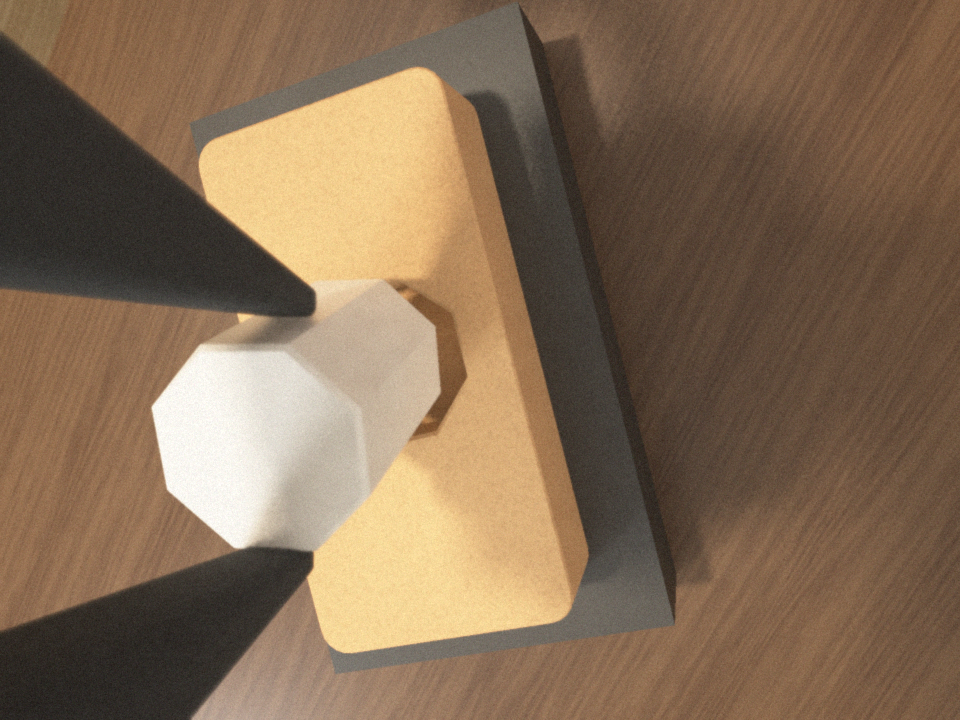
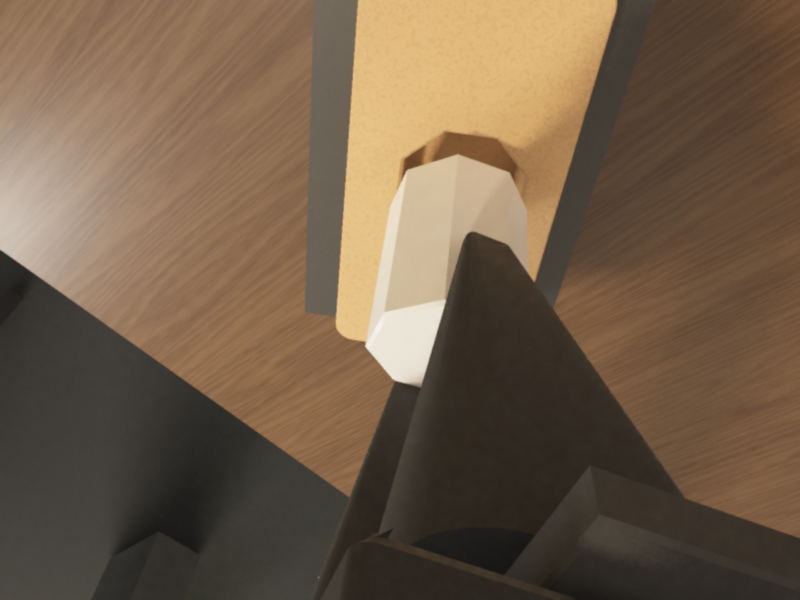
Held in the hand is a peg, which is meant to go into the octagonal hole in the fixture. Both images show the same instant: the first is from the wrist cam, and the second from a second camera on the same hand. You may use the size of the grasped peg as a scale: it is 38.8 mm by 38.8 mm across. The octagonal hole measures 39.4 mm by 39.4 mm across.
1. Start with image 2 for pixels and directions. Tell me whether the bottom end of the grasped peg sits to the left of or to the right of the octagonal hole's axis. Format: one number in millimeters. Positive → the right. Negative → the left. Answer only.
-0.5

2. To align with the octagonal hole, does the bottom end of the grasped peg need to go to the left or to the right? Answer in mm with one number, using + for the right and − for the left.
0.5

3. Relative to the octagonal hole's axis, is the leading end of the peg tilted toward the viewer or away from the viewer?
Toward

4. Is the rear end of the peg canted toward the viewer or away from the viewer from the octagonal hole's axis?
Away

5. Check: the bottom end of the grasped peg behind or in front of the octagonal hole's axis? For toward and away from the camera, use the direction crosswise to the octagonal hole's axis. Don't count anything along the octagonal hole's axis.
In front
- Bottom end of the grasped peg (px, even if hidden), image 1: x=359, y=359
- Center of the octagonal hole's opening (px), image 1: x=386, y=363
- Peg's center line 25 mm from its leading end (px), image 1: x=321, y=394
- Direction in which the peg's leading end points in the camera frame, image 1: [0.19, -0.29, 0.94]
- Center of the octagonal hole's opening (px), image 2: x=460, y=191
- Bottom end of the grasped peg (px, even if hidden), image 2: x=458, y=206
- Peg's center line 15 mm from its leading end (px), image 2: x=455, y=241
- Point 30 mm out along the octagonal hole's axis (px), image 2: x=457, y=243
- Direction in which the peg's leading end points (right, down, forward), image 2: [0.11, -0.77, 0.62]
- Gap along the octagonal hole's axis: 13.9 mm
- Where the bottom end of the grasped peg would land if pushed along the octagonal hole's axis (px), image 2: x=459, y=184
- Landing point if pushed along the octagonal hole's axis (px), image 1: x=381, y=354
